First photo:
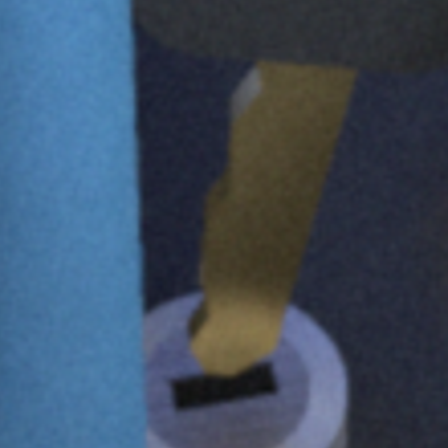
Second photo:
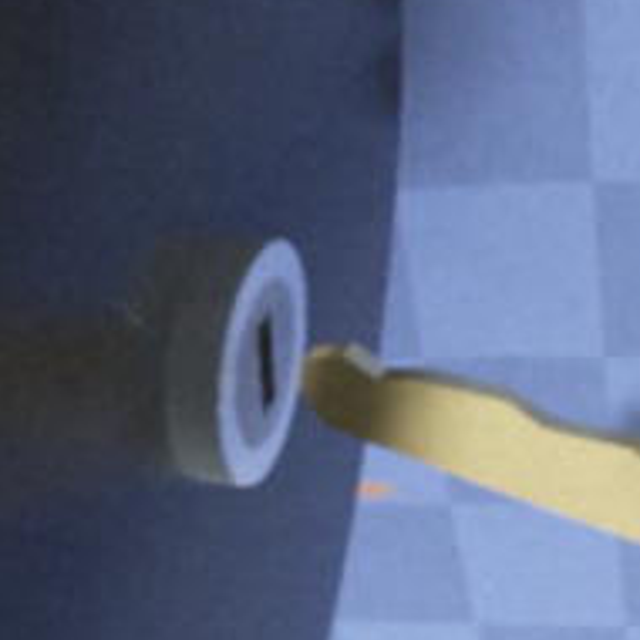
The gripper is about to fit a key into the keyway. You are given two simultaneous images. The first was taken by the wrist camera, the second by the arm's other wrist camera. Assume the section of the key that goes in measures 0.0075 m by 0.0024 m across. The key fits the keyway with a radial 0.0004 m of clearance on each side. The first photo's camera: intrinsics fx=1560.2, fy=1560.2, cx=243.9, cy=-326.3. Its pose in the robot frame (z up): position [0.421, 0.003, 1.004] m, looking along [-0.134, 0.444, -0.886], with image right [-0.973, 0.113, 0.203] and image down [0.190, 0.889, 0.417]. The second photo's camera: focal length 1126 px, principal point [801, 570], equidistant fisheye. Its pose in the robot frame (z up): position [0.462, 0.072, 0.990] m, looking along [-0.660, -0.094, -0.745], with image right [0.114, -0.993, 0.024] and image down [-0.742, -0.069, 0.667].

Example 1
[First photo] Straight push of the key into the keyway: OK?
No. Swing the key's back end 11.0 degrees left and 4.0 degrees farther from the camera, pivoting on its leading end. Roll it 6.6 degrees counterclockwise, as seen from its back end. Then slide it straight in.
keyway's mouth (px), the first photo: [224, 386]
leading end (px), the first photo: [218, 359]
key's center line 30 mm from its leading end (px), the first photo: [295, 72]
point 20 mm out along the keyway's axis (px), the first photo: [219, 192]
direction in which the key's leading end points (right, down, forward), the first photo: [-0.18, 0.86, 0.48]
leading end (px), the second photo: [305, 366]
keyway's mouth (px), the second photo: [266, 363]
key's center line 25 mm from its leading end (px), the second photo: [604, 476]
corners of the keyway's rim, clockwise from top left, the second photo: [270, 307], [275, 396], [262, 418], [255, 328]
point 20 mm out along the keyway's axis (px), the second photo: [511, 397]
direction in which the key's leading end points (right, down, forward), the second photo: [-0.92, -0.34, -0.20]
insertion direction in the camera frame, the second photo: [-0.98, -0.15, -0.16]
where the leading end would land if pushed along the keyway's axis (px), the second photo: [264, 361]
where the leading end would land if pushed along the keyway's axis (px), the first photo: [219, 392]
